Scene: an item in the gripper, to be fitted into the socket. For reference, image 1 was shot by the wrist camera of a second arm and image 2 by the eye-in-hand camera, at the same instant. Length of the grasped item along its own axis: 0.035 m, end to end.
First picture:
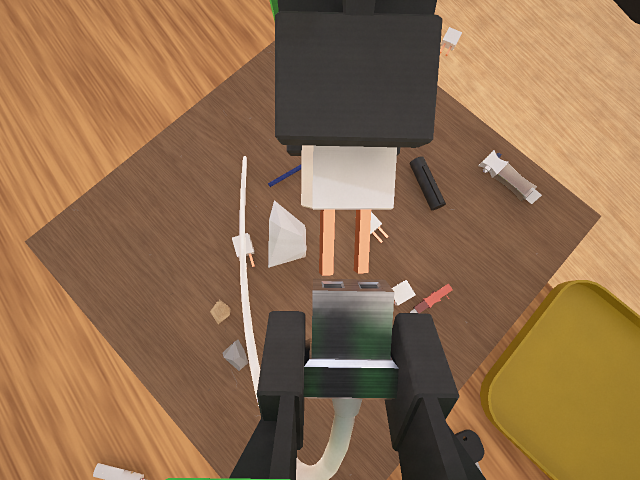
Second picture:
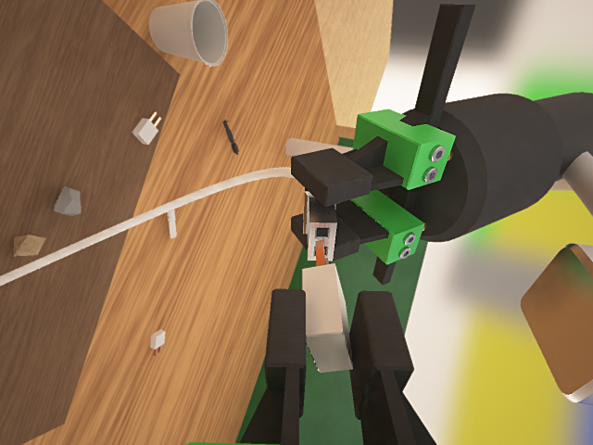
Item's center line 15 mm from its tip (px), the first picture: (346, 202)
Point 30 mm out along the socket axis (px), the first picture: (356, 141)
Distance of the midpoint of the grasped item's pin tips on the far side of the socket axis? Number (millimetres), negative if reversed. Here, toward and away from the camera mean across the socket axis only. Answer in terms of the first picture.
0
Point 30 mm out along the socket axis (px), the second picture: (327, 322)
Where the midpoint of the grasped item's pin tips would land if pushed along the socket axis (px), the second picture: (321, 246)
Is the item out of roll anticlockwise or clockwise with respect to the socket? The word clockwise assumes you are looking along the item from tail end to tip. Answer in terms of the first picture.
Anticlockwise
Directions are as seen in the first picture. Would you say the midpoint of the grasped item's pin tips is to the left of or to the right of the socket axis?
Left
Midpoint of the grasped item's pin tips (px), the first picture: (343, 272)
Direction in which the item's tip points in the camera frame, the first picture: [-0.02, 0.99, 0.17]
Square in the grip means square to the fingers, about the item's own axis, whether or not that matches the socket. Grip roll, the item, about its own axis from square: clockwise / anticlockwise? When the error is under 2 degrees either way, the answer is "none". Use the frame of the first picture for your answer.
Anticlockwise
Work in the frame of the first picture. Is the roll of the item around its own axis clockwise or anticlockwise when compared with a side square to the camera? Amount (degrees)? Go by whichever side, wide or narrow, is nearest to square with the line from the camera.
21 degrees anticlockwise
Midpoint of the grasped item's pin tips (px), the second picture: (322, 252)
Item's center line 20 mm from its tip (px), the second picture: (326, 302)
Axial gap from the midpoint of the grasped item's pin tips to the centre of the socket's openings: 3 mm
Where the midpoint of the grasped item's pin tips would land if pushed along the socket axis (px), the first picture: (343, 284)
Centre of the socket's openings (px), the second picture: (321, 242)
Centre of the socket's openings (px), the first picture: (351, 284)
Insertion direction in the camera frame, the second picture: [0.02, -0.61, 0.79]
